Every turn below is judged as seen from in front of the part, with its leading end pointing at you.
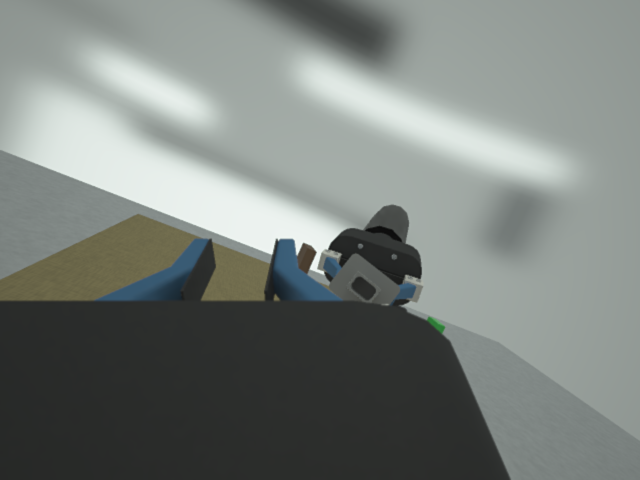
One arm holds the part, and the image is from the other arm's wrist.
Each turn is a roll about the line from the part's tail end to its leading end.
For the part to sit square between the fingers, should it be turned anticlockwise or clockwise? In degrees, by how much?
20° anticlockwise
